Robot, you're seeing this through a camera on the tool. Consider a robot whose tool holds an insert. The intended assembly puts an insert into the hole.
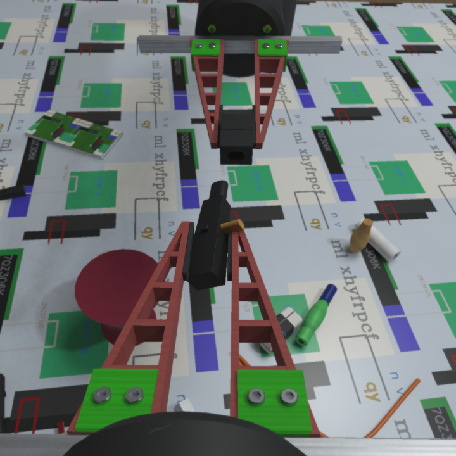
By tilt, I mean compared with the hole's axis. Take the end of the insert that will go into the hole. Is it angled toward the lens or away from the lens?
Away from the lens
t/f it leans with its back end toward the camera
true
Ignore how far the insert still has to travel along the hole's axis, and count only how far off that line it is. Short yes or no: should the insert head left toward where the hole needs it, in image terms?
No
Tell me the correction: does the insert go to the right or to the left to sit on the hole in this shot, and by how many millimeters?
To the right, 7 millimeters
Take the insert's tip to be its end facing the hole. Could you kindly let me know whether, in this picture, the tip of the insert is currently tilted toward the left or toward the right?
The tip is tilted toward the right.
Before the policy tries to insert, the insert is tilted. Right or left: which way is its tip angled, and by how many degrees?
Right, 4 degrees
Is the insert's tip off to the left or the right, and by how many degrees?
The right, 4°
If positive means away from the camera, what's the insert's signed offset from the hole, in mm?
-11 mm
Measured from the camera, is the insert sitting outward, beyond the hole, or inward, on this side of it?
Inward
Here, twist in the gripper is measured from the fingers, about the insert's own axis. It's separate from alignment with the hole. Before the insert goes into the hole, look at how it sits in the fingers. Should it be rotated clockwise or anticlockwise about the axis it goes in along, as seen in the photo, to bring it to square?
It should be rotated clockwise.
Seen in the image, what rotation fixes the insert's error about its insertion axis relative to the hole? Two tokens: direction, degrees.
clockwise 28
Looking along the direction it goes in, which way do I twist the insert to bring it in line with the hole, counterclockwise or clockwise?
Twist it 28° clockwise.
